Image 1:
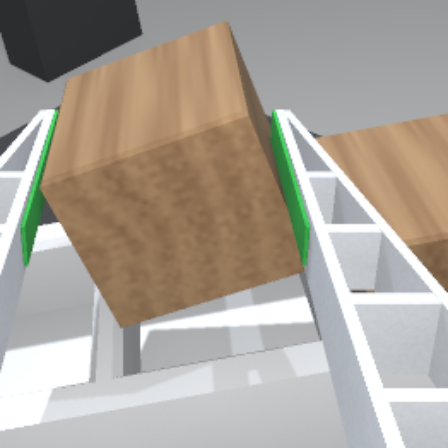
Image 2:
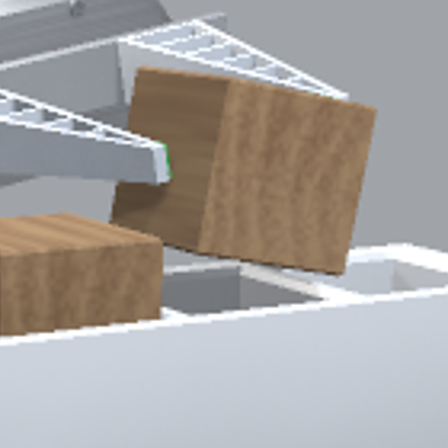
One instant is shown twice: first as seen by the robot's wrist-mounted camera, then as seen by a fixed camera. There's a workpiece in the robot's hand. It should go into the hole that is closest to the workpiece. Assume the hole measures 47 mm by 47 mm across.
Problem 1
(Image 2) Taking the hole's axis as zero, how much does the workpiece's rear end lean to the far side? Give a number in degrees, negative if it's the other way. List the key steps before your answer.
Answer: If it were straight, the workpiece would be seen about 80° from end-on
It's seen about 87° from end-on
Its rear end leans 87 - 80 = 7° to the far side, so its leading end points to the near side
Answer: 7

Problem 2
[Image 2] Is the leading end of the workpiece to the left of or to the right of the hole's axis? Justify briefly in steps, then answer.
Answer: Leading end at [224, 253], hole at [218, 289]
Gap along the axis ≈ 9.9 mm
Pushed straight in, it lands at [222, 291]
Its miss has a component of 4.5 px right
Scale that way ≈ 3.83 px/mm
Offset = 4.5 / 3.83 = 1.2 mm
Answer: Right

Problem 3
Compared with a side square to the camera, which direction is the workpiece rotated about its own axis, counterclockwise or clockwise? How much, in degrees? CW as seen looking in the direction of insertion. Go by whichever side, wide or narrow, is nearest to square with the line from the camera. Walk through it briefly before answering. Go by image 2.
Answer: Across its leading end, its midline runs from [153, 243] to [291, 264]
Square to the camera, that would run from [142, 238] to [305, 269]
So it's rolled about 33° counterclockwise
Answer: Counterclockwise, 33°

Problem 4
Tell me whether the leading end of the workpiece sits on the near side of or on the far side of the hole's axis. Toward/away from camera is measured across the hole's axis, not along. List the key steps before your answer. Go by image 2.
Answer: Image 2: leading end at [224, 253], hole at [218, 289]
Image 1: leading end at [209, 232], hole at [213, 273]
Let g be the gap along the axis, d the offset away from image 2's camera, and s the offset to the right in image 2
s ≈ 1.2 mm
In image 2 it looks 9.2 mm out along the axis: 0.98 g + 0.19 d = 9.2
In image 1 it looks 9.6 mm out along the axis: 0.74 g - 0.54 d + 0.4 s = 9.6
Solving: g = 10.0 mm, d = -3.2 mm
Answer: Near side

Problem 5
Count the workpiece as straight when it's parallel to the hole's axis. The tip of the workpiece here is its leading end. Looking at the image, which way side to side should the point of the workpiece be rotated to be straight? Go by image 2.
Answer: Right

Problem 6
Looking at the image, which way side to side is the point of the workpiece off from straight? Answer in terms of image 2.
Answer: Left

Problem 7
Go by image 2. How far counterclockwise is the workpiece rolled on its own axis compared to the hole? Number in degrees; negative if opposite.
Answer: -3
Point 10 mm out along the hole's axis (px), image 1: [207, 242]
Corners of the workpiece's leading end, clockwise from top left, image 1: [133, 204], [278, 155], [308, 270], [126, 326]
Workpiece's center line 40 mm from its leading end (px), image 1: [148, 104]
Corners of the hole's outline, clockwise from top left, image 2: [95, 282], [240, 267], [345, 296], [193, 314]
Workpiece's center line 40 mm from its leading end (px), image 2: [253, 98]
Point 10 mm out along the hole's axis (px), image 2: [219, 251]
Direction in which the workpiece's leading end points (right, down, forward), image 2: [-0.18, 0.97, 0.19]
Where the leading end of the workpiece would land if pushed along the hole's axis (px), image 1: [215, 263]
